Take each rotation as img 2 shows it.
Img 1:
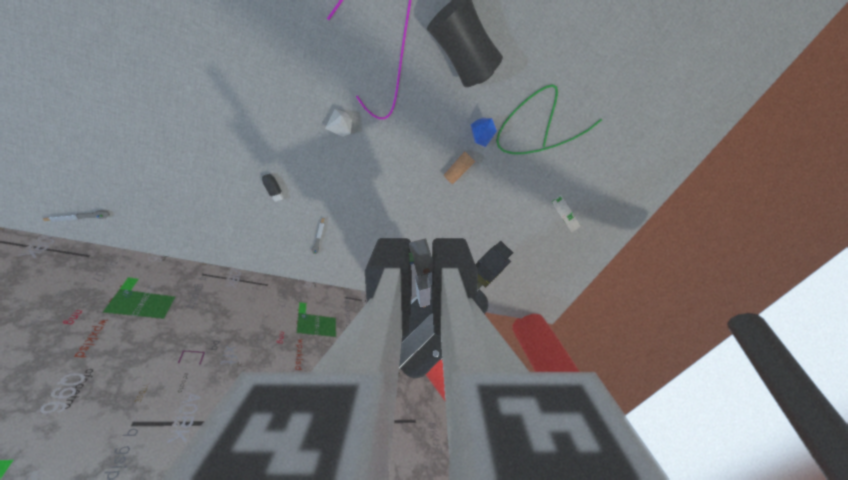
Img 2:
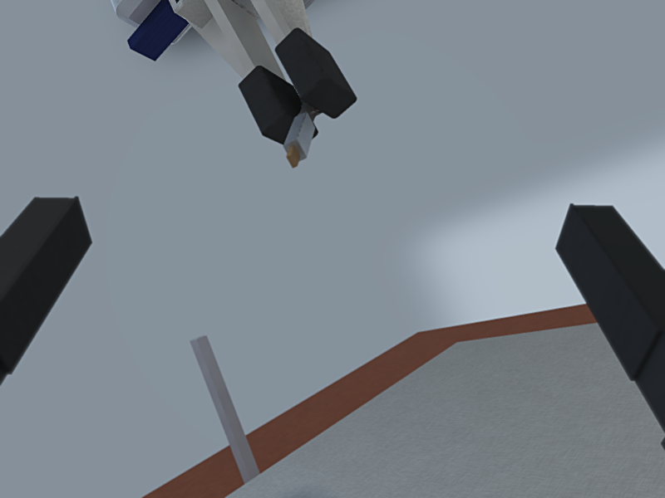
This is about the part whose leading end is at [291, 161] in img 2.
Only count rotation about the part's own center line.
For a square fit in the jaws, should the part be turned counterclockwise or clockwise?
Counterclockwise
